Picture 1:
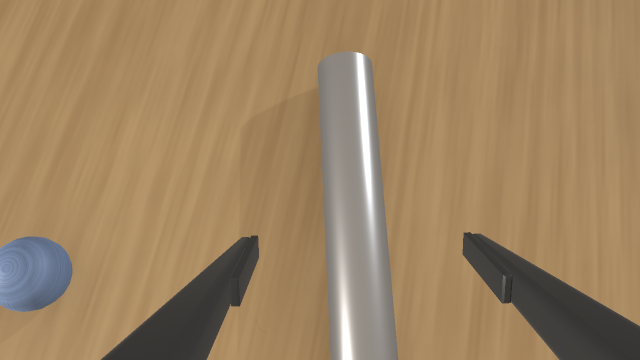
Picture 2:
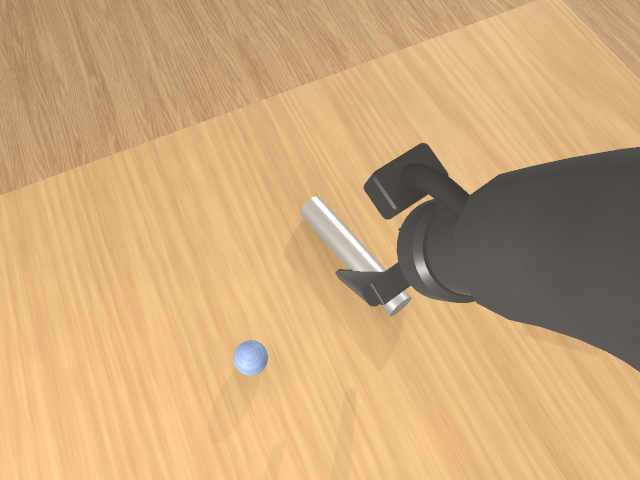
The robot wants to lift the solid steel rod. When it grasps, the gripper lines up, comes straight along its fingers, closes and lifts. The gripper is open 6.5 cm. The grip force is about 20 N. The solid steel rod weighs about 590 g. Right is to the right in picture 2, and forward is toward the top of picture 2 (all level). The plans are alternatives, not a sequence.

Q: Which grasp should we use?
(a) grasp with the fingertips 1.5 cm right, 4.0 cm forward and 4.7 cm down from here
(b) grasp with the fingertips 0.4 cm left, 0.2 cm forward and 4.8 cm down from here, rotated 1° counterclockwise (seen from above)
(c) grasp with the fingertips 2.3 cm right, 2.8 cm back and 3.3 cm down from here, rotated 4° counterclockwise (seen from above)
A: (b)

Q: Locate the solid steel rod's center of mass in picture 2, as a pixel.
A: [353, 253]

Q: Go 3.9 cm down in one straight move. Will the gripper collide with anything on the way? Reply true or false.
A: false
